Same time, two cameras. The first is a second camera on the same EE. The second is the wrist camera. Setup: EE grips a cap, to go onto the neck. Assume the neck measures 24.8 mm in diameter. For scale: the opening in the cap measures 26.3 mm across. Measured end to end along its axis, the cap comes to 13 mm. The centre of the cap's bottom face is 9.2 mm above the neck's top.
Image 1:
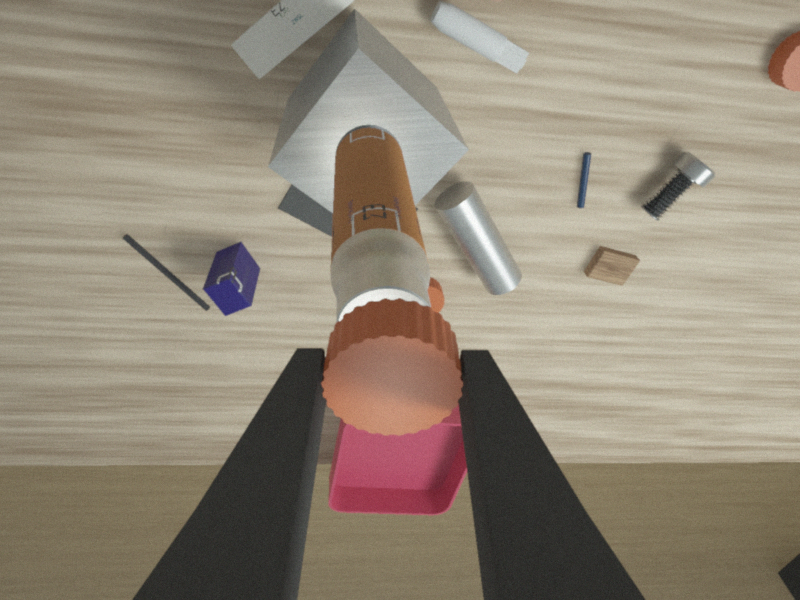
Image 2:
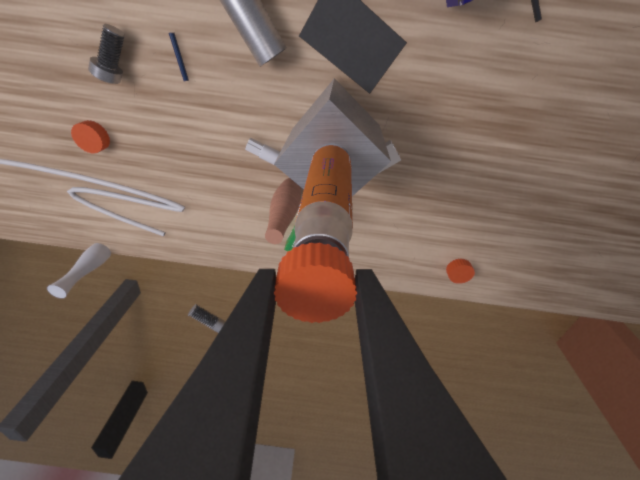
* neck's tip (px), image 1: (385, 326)
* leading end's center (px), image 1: (392, 350)
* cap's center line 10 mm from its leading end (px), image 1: (392, 380)
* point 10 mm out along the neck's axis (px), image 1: (387, 353)
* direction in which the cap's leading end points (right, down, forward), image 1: [-0.01, -0.59, 0.81]
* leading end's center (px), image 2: (315, 272)
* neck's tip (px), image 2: (320, 258)
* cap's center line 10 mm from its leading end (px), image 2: (315, 290)
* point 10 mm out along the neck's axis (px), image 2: (318, 273)
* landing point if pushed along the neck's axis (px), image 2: (317, 258)
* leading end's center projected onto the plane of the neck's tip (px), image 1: (390, 325)
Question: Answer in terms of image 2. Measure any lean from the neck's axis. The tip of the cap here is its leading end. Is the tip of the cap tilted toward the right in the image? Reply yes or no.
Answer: no
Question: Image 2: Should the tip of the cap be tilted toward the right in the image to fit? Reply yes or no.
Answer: yes
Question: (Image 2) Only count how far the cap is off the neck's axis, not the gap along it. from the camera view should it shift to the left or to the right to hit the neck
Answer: to the right
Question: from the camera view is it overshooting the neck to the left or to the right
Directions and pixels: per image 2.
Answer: to the left
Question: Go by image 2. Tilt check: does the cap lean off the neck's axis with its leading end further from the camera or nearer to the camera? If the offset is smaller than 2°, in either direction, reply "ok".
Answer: ok
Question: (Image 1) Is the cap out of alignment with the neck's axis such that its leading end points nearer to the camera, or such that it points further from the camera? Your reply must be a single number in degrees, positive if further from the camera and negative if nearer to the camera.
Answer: 1
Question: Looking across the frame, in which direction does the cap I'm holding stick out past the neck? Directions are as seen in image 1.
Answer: To the right.
